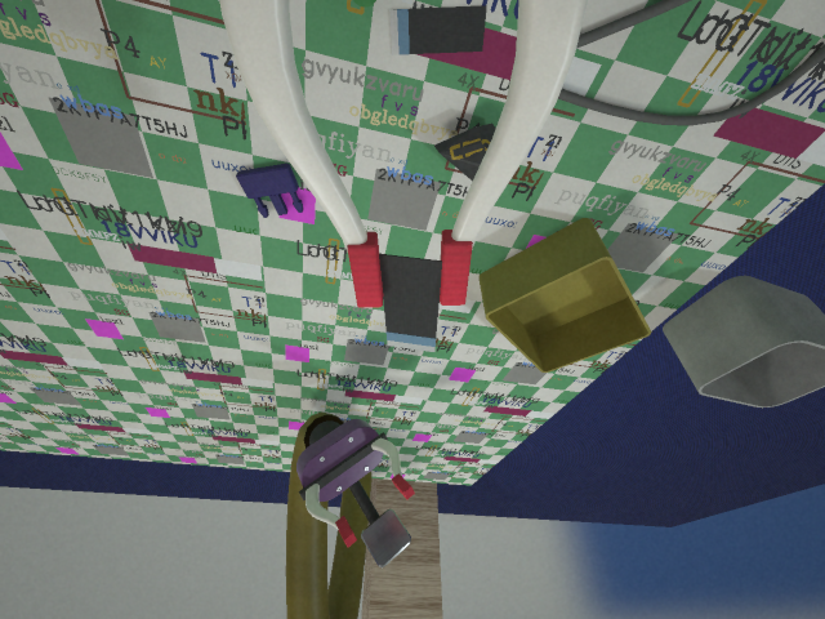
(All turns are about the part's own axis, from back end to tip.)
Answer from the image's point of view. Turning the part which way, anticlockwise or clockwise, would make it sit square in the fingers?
anticlockwise
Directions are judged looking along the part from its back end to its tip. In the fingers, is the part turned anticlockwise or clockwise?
clockwise
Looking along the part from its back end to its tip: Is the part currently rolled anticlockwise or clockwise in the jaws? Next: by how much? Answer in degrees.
11 degrees clockwise
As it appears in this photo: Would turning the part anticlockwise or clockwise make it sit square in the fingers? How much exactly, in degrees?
11 degrees anticlockwise
